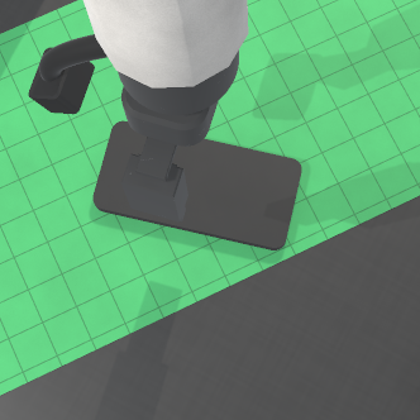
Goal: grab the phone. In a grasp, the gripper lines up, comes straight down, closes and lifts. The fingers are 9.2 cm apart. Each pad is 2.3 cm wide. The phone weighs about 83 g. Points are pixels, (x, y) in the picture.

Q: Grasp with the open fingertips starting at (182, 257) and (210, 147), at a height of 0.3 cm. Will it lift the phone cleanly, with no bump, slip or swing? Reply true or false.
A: false
